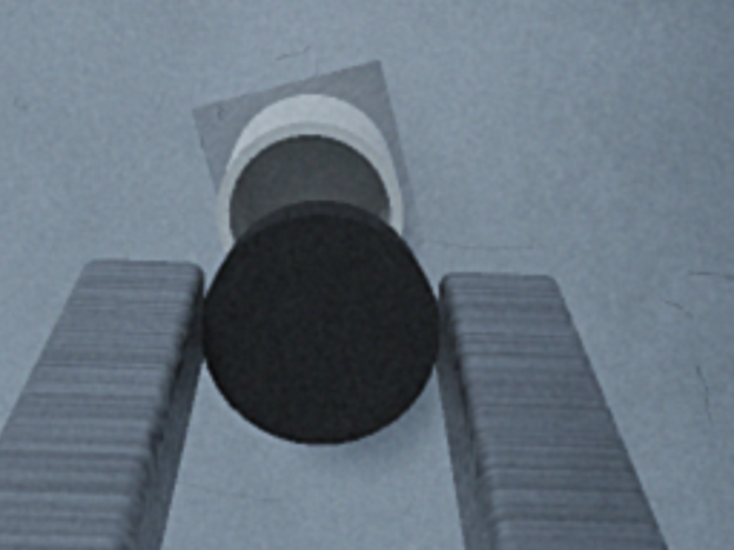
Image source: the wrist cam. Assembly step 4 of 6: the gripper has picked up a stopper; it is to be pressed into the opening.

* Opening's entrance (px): x=310, y=216
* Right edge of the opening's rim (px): x=391, y=216
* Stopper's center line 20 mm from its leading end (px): x=321, y=327
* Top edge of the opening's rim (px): x=308, y=134
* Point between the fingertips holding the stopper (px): x=321, y=314
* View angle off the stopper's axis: 15°
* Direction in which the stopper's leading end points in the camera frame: [-0.04, -0.37, 0.93]
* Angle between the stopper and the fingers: 5°
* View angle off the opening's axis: 12°
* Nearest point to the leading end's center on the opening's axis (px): x=306, y=291
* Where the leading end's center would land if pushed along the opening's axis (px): x=322, y=207
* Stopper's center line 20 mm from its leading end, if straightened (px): x=321, y=327

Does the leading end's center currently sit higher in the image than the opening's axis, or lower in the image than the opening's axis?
Higher

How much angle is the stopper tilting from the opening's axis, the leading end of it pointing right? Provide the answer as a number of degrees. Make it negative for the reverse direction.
0

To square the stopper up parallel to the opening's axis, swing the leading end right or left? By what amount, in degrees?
0°
